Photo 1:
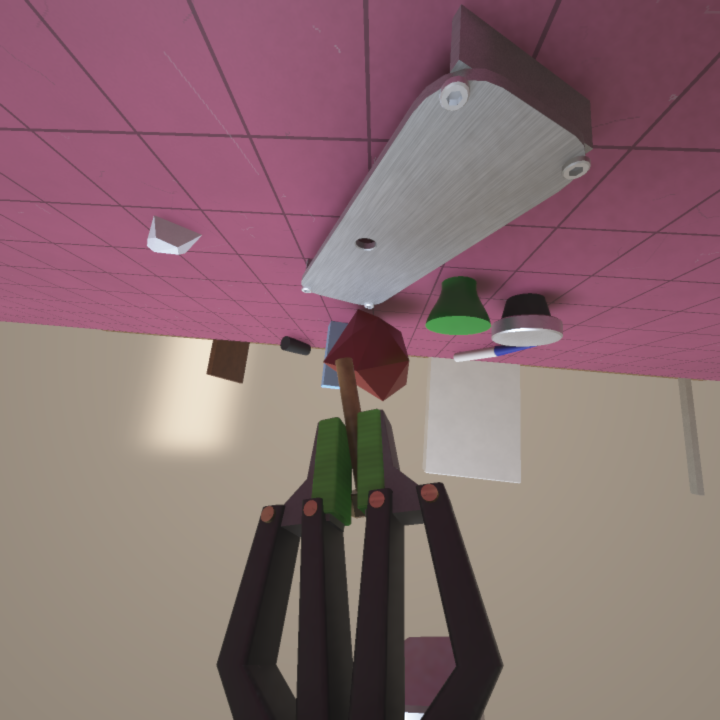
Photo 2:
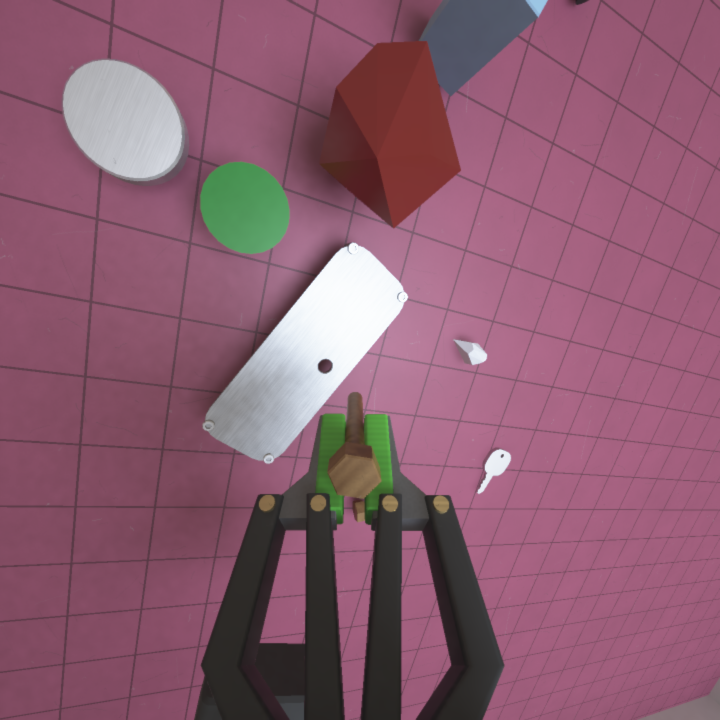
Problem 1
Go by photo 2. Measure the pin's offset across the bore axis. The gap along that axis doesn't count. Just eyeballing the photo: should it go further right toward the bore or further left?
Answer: It should go further left.
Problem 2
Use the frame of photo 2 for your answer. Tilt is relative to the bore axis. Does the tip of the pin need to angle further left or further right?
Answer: Further left
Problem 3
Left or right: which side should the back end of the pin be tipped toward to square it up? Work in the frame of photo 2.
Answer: Right
